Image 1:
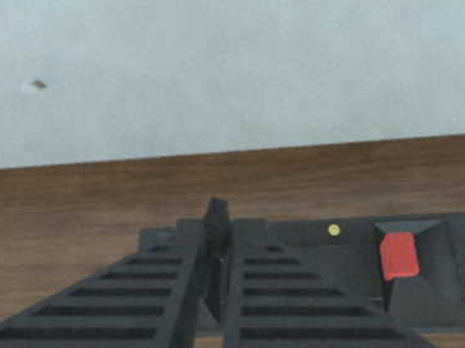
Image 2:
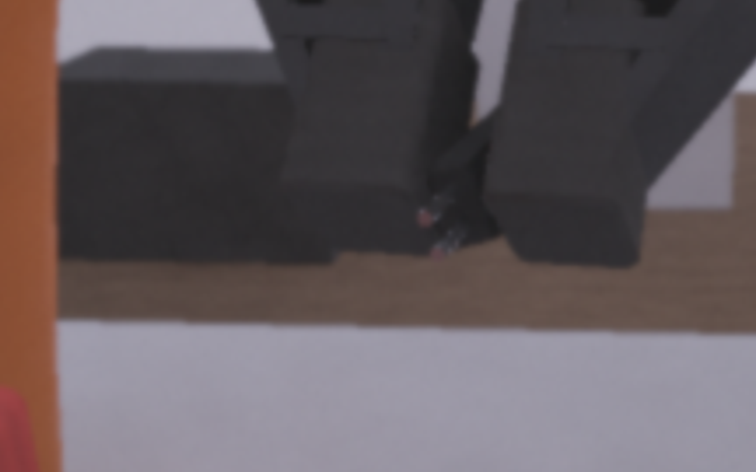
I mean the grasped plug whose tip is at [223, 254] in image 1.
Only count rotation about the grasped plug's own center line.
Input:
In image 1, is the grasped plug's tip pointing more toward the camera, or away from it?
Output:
Away
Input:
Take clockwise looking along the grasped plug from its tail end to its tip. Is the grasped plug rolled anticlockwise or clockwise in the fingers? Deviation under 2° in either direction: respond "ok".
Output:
Clockwise
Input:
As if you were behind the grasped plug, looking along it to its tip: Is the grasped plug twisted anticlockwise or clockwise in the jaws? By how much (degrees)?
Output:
18° clockwise
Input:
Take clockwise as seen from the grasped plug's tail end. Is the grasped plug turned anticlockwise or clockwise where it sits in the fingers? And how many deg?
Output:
18° clockwise
